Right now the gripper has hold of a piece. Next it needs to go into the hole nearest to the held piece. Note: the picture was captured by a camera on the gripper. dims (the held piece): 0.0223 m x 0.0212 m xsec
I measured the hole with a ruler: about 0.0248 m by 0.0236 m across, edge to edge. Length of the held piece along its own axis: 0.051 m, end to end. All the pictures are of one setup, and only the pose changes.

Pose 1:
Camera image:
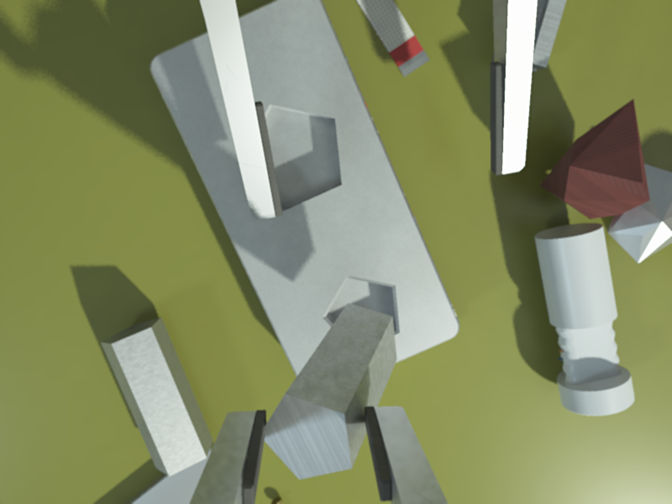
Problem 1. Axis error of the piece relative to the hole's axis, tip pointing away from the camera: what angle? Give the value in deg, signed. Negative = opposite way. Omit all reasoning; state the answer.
-4.6
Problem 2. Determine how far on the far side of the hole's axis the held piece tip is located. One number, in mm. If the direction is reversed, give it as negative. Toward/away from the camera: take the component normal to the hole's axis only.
0.4
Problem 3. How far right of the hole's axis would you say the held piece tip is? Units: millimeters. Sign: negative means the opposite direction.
-2.2
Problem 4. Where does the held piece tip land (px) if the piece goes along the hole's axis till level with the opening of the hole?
(358, 315)

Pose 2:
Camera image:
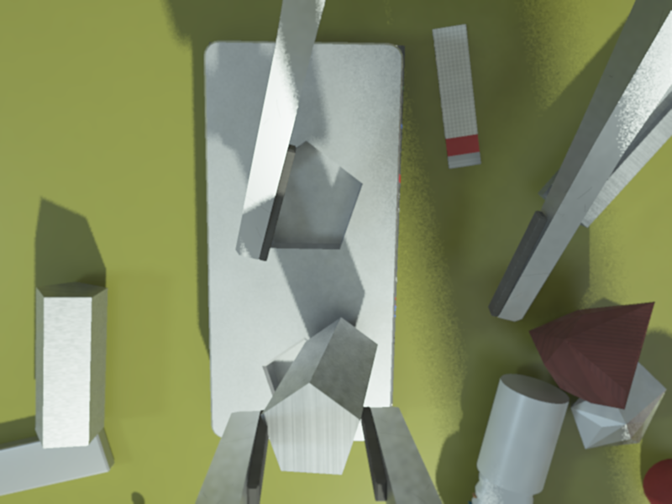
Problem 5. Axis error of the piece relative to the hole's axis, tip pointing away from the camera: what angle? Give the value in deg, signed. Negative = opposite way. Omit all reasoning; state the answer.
-0.7
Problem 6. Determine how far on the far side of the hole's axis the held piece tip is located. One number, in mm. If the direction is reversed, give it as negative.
-12.6
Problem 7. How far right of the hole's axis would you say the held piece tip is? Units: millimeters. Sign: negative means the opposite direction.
10.9
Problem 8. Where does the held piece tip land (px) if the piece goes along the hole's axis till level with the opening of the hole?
(341, 345)

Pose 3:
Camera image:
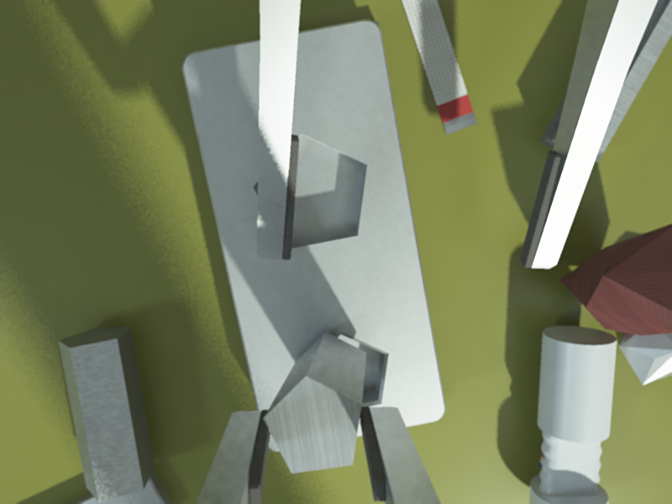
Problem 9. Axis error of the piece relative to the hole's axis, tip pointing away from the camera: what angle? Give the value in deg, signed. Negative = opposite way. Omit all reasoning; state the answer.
6.1
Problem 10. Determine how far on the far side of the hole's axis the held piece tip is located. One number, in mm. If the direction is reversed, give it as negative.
-3.9
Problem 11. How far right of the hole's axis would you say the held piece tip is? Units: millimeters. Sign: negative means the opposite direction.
-4.8
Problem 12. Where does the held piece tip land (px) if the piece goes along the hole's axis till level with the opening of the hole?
(331, 365)

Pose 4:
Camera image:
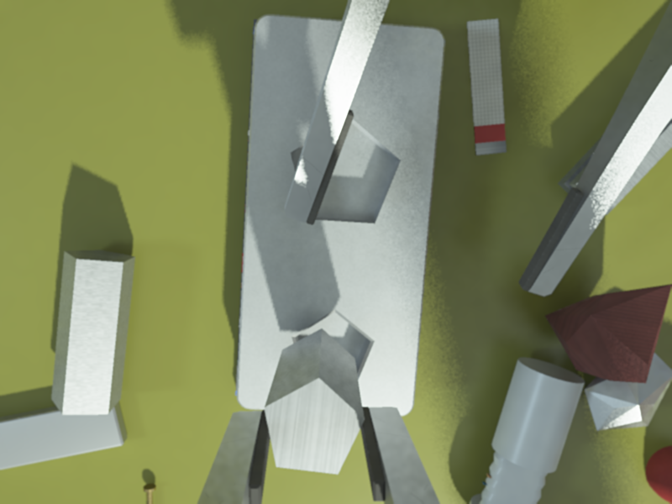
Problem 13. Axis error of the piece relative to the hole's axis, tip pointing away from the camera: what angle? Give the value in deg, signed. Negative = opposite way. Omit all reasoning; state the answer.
2.7
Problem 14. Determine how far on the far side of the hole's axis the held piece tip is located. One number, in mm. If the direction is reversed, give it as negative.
0.1
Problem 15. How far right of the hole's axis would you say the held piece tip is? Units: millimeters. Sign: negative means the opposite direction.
-5.2
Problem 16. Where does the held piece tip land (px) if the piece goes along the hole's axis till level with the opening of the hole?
(316, 353)
